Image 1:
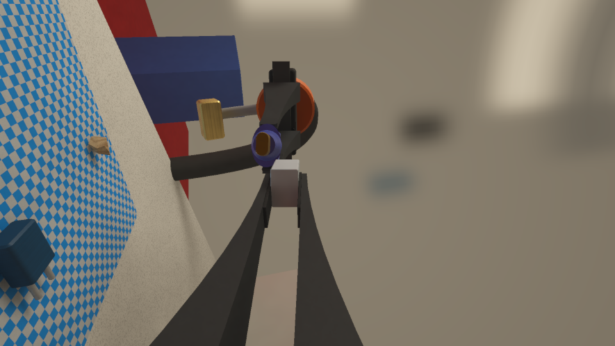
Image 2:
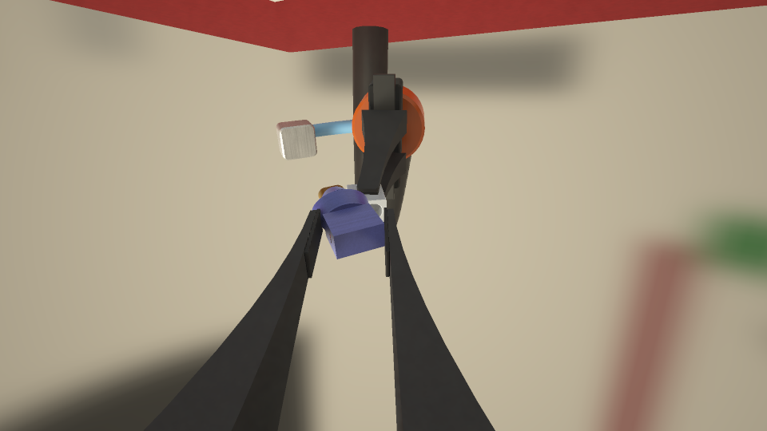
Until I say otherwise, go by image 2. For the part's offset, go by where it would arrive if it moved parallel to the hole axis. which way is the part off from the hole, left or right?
left

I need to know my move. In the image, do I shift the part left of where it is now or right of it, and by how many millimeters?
Right of it, 19 mm

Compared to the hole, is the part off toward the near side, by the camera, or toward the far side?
Toward the near side, 17 mm.

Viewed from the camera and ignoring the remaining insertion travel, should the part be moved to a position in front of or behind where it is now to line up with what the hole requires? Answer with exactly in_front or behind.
behind

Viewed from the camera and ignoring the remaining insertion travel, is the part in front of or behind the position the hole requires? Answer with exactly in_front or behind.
in_front

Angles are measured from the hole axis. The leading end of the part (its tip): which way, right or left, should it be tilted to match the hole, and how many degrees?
Right, 13°

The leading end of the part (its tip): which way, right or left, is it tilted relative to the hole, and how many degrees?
Left, 13°
